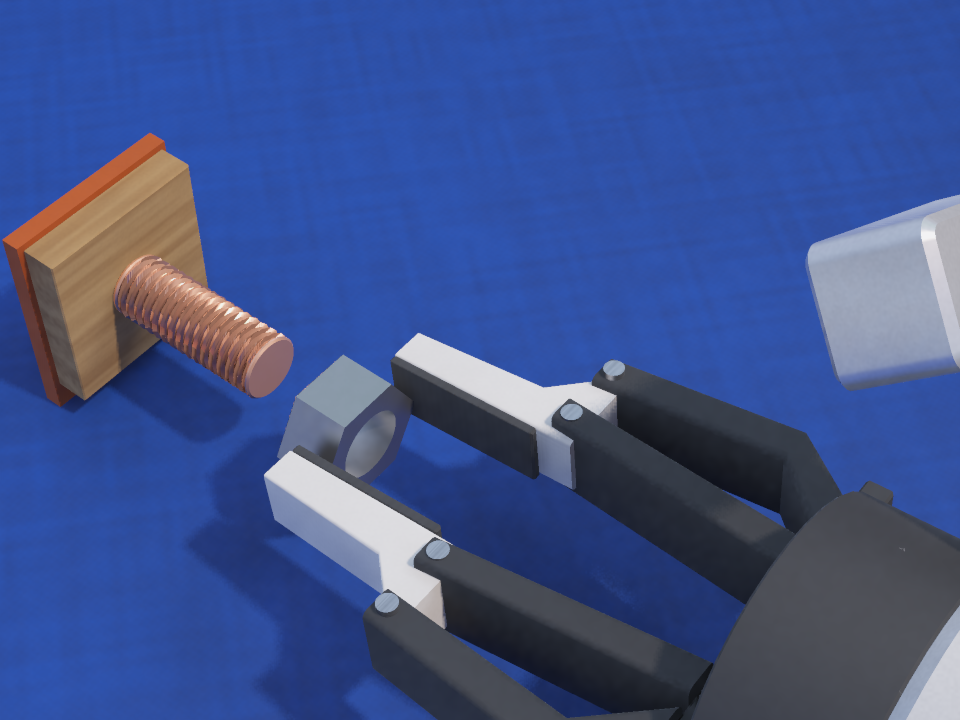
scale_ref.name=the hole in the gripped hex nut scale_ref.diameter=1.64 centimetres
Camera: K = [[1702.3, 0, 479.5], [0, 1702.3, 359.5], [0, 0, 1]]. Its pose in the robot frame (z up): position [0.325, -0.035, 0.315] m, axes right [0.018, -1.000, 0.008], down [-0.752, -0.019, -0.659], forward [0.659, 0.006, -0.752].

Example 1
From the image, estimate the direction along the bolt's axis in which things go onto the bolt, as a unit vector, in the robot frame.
[0.60, 0.80, 0.00]
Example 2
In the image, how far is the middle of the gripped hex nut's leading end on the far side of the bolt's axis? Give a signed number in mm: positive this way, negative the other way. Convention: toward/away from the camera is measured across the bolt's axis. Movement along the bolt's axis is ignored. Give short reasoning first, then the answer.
Leading end at [322, 413], bolt at [271, 368]
Gap along the axis ≈ 18.5 mm
Pushed straight on, it lands at [259, 373]
Its miss has a component of 7.8 px to the near side
Scale that way ≈ 2.25 px/mm
Offset = 7.8 / 2.25 = 3.5 mm
Final answer: -3.5
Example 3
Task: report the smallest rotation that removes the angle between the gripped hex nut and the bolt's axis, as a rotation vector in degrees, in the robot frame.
[0, 0, 0]
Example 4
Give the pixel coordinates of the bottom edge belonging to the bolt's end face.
[253, 396]
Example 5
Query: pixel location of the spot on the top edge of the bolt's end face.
[289, 341]
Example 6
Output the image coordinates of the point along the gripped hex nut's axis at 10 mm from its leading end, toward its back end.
[357, 436]
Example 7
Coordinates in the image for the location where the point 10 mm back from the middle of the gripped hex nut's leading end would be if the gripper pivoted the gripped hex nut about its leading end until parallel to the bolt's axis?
[357, 436]
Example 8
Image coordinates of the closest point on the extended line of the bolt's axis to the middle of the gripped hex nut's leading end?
[334, 408]
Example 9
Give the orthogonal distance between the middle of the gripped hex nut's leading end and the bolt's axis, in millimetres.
4.1
